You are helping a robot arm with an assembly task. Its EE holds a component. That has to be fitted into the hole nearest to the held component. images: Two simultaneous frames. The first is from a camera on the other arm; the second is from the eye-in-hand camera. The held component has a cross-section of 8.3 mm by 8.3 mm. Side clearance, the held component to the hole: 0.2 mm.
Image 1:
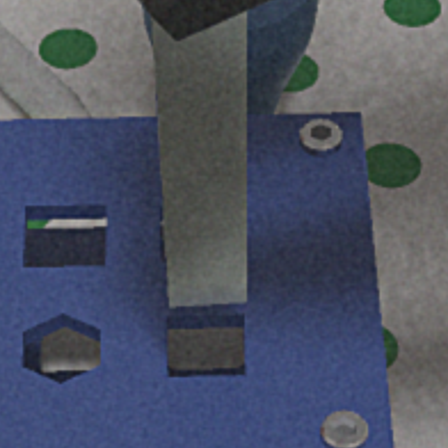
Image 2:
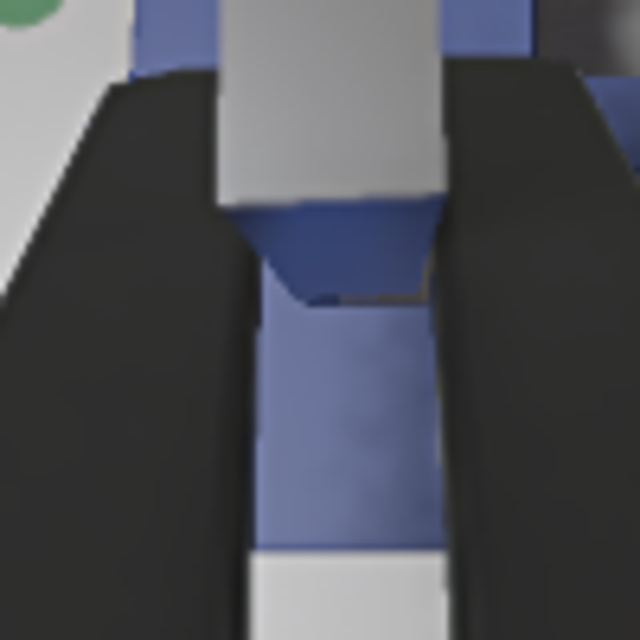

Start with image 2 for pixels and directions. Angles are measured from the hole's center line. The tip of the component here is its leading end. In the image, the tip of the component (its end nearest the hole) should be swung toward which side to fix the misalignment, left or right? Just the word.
right
